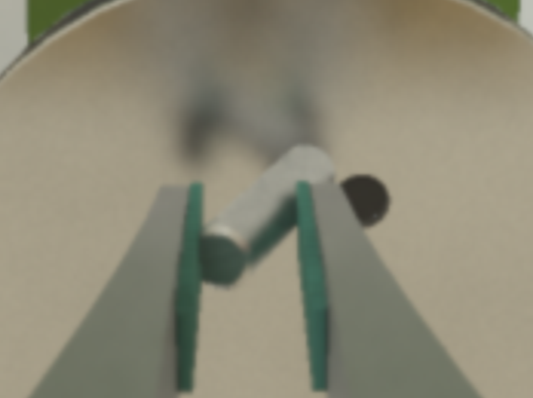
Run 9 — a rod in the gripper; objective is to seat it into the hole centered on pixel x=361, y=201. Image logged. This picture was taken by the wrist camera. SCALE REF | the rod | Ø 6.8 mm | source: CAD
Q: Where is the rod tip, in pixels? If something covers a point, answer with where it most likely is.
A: (309, 170)

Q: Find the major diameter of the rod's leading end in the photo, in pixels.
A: 46 px

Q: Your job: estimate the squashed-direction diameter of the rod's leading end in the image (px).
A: 42 px

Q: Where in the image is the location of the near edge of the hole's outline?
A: (355, 174)

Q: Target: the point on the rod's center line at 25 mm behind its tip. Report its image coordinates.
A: (235, 243)

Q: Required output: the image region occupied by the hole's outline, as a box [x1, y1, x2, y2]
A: [332, 174, 390, 228]

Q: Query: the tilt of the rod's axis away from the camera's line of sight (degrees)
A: 25 degrees

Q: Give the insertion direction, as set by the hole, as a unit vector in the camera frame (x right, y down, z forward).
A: [-0.01, -0.25, 0.97]

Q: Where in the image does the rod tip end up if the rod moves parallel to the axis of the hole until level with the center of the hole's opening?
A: (308, 168)

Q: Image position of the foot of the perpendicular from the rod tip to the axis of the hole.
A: (362, 204)

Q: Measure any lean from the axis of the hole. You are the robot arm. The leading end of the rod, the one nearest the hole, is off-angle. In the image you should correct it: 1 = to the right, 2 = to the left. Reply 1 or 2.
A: 2

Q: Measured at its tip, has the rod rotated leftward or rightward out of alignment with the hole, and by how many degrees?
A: Rightward, 20°

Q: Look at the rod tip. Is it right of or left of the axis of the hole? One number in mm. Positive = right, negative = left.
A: -5.4

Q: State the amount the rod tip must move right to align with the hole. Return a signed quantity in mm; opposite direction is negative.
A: 5.4

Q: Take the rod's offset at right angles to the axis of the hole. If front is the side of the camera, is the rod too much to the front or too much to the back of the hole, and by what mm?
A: Too much to the front, 5.6 mm.

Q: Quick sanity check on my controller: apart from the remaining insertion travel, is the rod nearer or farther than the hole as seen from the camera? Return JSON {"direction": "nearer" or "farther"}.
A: {"direction": "nearer"}

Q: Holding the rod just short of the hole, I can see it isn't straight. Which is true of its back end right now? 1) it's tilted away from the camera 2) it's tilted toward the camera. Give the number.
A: 2

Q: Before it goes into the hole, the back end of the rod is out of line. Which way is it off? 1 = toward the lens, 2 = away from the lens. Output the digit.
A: 1

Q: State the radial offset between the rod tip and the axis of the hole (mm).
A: 7.7 mm
